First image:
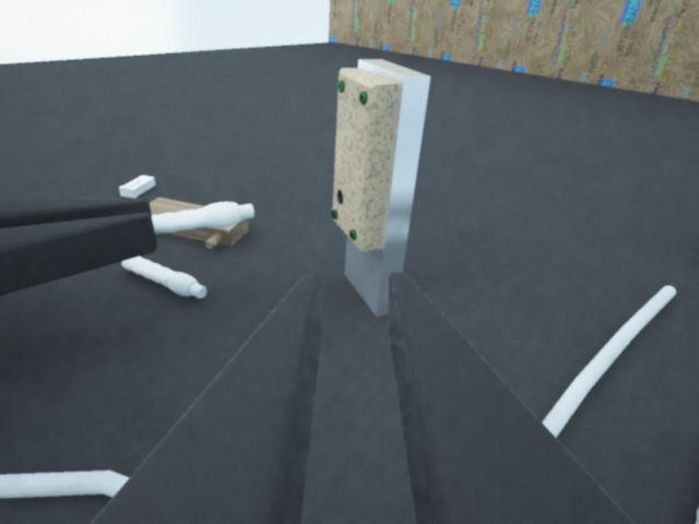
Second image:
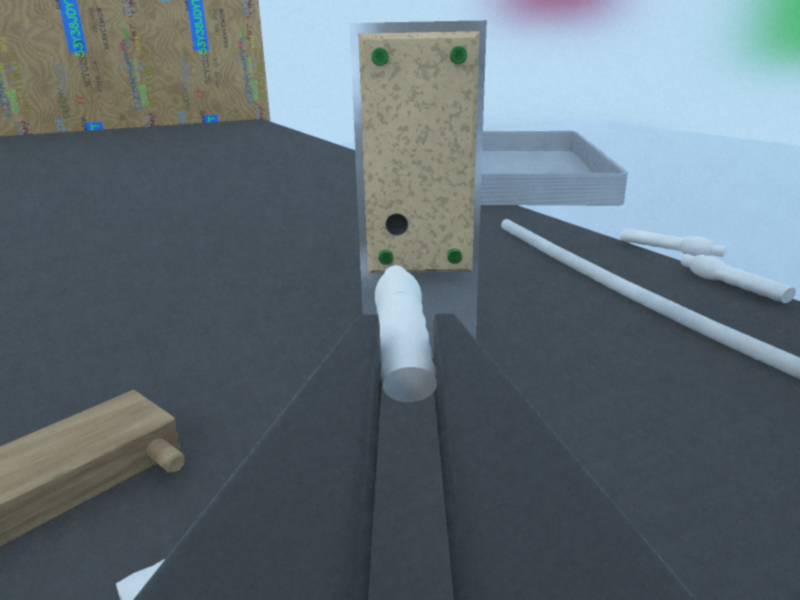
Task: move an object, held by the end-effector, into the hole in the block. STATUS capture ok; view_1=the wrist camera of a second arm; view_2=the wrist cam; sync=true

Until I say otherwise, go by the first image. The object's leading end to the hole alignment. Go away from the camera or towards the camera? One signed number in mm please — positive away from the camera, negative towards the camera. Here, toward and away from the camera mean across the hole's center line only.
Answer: -1
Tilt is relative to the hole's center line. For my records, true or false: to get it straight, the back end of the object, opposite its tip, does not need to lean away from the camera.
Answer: False
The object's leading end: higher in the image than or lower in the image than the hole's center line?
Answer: lower
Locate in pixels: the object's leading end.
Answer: (252, 210)
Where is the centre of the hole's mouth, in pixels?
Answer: (340, 197)
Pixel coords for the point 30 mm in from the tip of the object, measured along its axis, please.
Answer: (173, 222)
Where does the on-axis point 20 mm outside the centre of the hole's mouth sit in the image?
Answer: (295, 202)
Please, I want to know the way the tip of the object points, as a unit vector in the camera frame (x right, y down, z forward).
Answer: [0.89, -0.19, 0.42]
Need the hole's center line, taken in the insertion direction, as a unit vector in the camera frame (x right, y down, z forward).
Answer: [0.91, -0.16, 0.37]
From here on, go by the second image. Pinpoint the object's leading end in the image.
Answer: (395, 276)
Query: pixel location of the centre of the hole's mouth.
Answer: (396, 224)
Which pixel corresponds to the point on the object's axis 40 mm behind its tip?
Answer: (406, 361)
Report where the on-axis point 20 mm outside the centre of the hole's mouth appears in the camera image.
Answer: (396, 246)
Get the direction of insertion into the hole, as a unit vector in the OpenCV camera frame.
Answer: [0.00, -0.39, 0.92]
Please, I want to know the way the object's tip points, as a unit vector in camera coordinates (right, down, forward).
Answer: [-0.05, -0.39, 0.92]
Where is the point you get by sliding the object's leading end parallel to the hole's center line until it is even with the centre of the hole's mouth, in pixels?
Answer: (396, 229)
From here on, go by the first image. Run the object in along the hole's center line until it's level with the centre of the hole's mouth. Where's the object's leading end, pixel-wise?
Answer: (339, 200)
